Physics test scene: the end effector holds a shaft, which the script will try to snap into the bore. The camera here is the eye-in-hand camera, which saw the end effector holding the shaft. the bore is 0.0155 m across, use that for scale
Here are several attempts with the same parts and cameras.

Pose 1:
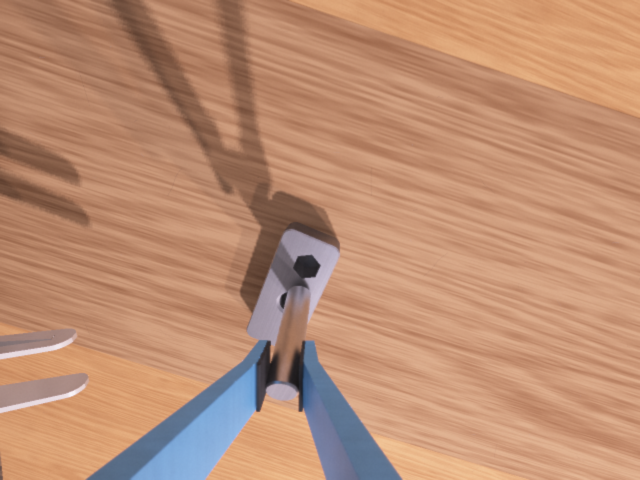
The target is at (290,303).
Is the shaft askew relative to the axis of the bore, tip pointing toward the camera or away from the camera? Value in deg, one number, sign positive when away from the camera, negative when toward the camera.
-12

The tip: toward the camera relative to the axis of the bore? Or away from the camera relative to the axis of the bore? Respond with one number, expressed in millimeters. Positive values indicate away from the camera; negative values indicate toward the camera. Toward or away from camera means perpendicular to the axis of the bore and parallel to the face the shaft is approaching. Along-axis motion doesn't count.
-10

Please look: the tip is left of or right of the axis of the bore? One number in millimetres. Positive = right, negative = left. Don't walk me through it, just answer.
3
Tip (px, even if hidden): (299,293)

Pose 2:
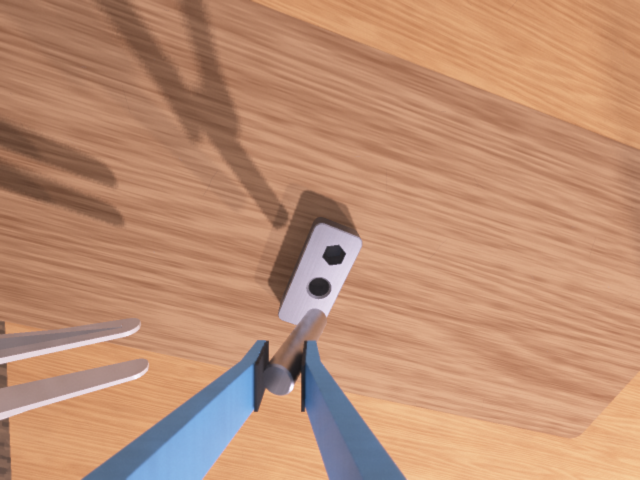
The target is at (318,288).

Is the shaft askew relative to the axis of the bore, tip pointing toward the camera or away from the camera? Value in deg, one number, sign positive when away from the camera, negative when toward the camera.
11

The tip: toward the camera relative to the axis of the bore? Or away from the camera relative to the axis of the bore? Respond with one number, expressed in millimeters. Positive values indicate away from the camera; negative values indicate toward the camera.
6

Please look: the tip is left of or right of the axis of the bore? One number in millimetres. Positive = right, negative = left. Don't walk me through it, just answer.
-2
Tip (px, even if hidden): (316,318)

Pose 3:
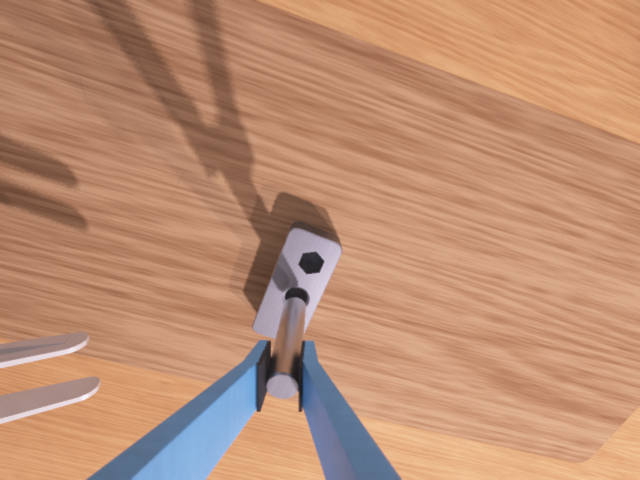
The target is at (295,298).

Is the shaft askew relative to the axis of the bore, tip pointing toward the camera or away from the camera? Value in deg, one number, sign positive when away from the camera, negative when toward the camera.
0

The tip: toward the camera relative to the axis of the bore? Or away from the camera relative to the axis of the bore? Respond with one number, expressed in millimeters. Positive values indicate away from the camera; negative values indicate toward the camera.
0

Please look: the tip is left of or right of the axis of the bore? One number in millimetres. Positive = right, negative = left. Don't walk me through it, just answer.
0
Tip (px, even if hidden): (294,306)

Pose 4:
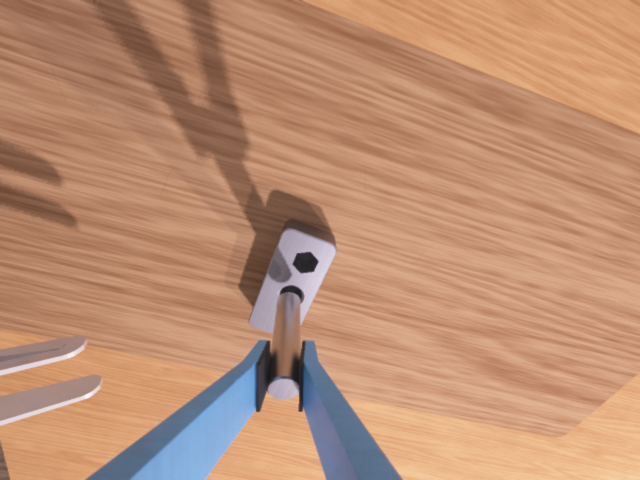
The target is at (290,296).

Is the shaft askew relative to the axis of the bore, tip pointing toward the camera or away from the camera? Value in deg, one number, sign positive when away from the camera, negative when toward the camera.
1

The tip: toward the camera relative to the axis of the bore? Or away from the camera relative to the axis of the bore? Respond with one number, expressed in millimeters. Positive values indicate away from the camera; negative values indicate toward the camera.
-5

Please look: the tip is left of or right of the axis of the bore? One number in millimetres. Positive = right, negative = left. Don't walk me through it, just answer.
-1
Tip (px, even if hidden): (288,301)

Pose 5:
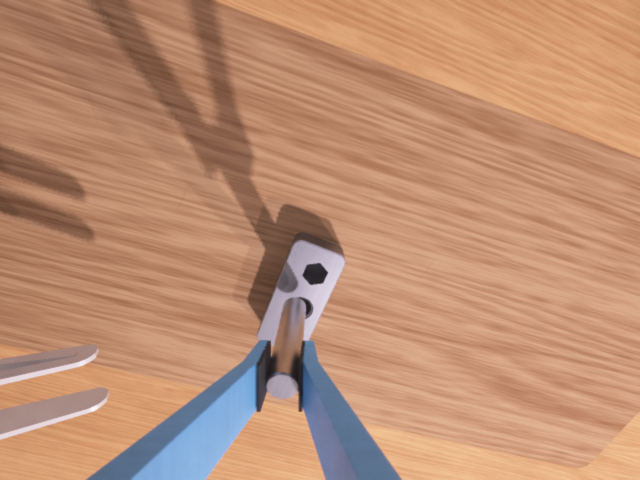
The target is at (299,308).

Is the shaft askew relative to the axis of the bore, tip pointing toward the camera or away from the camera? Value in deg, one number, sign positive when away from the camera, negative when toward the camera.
0

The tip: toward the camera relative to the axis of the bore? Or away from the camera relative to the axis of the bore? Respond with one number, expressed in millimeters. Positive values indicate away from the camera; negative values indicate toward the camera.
-7

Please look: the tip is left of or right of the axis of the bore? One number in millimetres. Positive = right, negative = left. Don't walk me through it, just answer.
-4
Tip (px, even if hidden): (294,306)
